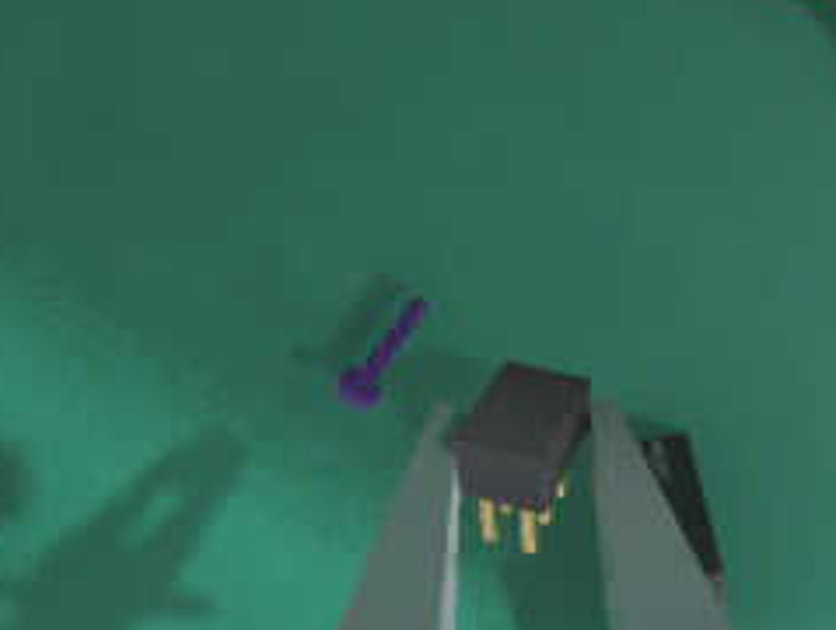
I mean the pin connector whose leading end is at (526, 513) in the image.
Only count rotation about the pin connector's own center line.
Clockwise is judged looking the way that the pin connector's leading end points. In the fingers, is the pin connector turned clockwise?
yes
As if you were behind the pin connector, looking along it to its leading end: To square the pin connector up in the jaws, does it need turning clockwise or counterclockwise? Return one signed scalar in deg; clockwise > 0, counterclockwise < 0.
-22.8
